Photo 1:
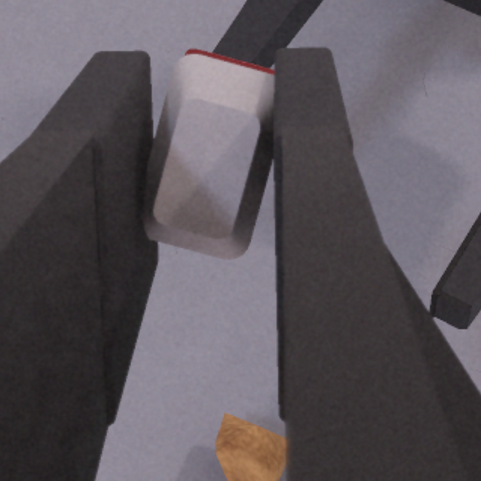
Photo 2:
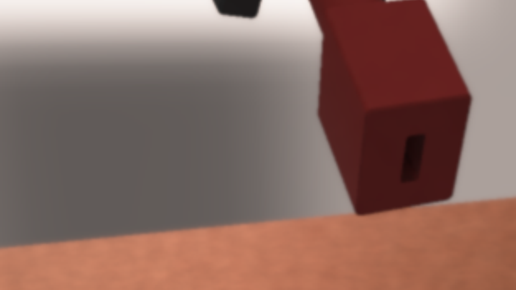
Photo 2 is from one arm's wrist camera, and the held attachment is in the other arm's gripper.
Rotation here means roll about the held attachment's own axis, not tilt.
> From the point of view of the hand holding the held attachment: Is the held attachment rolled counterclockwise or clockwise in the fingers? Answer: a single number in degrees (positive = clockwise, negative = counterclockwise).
16
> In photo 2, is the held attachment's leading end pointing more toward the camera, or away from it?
toward
